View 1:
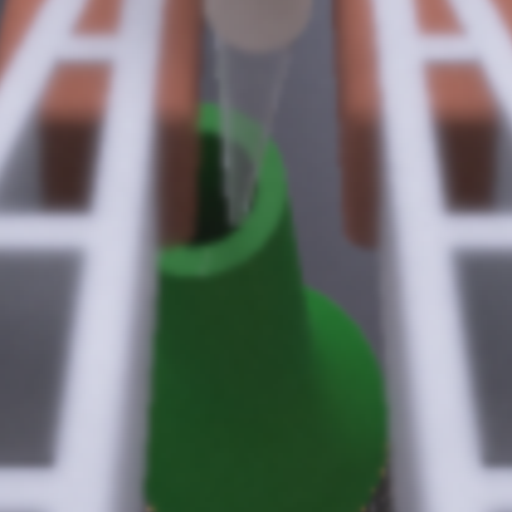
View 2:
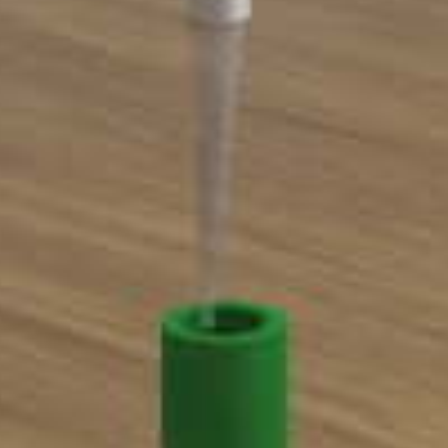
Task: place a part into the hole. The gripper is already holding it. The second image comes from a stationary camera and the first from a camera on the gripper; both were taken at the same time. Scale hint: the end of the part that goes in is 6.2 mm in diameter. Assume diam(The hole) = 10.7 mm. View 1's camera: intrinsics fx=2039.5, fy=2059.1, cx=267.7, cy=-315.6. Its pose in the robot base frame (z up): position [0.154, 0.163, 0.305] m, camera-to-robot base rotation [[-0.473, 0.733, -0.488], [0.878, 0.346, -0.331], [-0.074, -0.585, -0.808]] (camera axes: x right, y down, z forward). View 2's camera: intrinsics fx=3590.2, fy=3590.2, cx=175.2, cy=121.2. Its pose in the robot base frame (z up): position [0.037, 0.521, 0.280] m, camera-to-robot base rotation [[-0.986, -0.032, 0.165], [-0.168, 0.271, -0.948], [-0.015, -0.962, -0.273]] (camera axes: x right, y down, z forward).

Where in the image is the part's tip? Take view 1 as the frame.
(237, 220)
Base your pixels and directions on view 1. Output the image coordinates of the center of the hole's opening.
(196, 187)
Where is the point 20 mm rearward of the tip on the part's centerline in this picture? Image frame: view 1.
(246, 122)
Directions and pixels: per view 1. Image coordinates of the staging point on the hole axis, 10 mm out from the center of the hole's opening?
(184, 140)
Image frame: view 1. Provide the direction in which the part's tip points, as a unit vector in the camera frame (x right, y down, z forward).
[-0.05, 0.58, 0.81]
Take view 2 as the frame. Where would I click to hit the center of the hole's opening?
(224, 321)
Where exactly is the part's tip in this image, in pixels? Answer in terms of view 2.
(206, 325)
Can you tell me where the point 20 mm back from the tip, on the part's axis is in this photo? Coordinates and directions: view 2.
(211, 172)
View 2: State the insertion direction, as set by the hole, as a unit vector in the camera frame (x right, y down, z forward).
[0.01, 0.96, 0.27]
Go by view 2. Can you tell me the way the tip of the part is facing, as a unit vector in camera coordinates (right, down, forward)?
[-0.02, 0.92, 0.38]
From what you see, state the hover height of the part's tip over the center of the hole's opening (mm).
1.1
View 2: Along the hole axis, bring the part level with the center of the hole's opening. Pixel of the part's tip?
(207, 333)
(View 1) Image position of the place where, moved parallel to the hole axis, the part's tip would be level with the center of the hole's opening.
(238, 225)
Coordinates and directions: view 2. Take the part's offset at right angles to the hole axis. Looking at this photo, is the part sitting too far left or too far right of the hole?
It's sitting too far left.
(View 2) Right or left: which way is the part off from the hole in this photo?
It's off to the left.
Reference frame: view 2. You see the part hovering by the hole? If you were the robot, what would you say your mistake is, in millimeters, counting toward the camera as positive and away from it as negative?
+4.6 mm
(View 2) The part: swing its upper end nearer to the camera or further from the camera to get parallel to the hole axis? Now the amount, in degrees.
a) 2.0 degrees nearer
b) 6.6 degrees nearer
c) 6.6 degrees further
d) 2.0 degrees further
c
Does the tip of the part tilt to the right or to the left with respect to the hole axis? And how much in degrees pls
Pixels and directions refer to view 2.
2.1 degrees left
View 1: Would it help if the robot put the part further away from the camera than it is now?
Yes
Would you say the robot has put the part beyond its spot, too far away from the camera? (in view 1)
No
